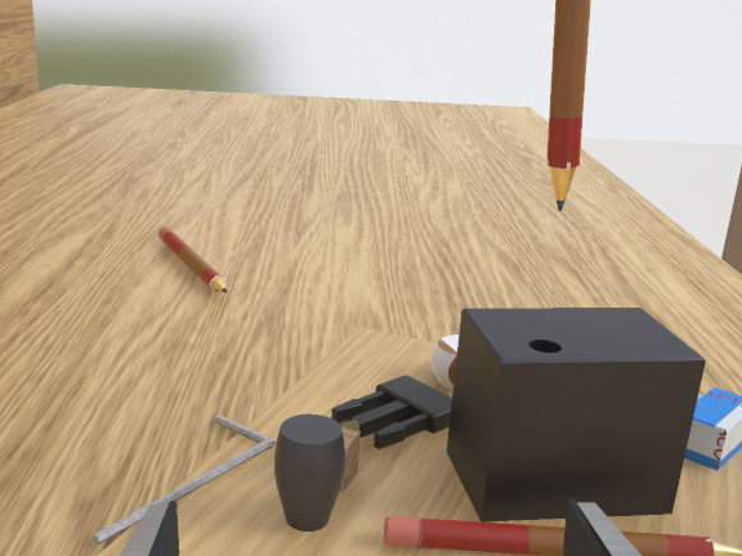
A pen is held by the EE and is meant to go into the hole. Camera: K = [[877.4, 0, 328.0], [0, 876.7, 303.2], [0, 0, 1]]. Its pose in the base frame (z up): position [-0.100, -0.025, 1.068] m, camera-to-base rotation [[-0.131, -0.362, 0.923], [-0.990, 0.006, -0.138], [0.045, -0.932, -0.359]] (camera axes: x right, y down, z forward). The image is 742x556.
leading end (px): (560, 210)
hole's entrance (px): (545, 346)
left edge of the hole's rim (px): (528, 343)
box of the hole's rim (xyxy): [528, 339, 561, 352]
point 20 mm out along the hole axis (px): (553, 288)
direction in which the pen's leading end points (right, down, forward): [0.05, 0.92, 0.40]
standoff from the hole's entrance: 48.5 mm
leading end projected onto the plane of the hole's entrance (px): (538, 359)
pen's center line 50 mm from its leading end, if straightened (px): (585, 34)
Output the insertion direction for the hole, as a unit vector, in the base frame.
[0.00, 0.00, -1.00]
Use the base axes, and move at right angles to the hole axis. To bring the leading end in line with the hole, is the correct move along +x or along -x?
+x
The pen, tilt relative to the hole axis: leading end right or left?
right
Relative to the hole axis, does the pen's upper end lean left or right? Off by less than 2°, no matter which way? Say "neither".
left
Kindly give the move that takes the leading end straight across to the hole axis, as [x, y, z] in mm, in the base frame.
[10.1, -6.0, 0.0]
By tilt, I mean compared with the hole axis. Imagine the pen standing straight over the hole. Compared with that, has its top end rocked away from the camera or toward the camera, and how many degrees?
Toward the camera, 4 degrees.
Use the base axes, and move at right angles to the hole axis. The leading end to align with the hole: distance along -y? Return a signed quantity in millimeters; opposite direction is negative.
6.0
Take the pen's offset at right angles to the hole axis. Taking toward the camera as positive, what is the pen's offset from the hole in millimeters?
11.7 mm
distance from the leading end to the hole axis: 11.8 mm
